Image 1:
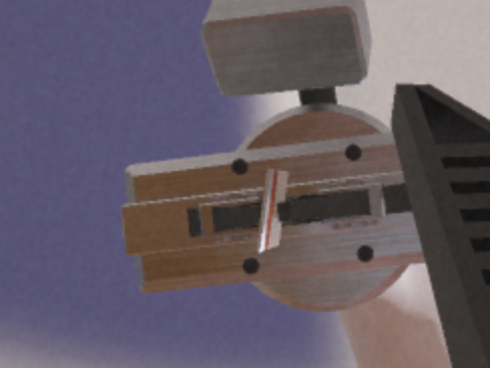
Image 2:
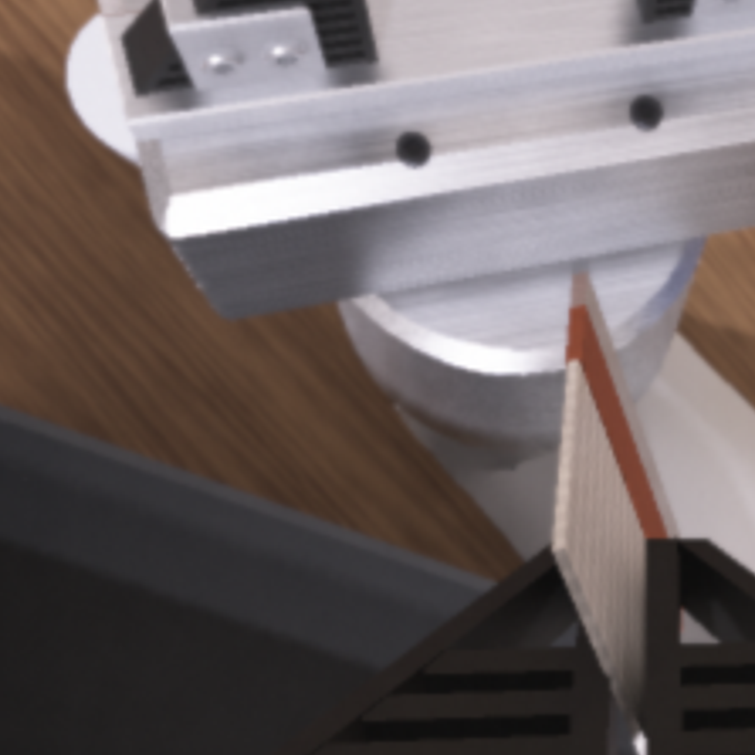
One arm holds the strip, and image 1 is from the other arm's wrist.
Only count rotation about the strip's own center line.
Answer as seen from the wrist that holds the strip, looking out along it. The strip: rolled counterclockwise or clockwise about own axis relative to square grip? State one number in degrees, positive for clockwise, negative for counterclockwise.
-14.3
